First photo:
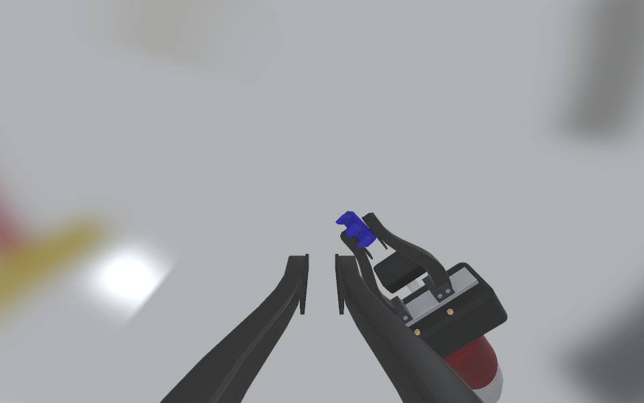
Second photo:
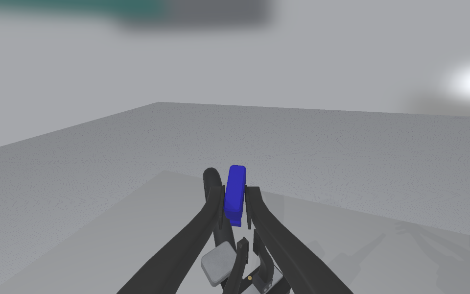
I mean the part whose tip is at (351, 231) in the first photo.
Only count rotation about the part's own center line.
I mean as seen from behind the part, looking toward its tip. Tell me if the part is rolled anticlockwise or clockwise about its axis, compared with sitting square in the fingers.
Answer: clockwise
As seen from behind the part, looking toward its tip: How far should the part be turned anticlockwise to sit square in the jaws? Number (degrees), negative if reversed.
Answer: 8
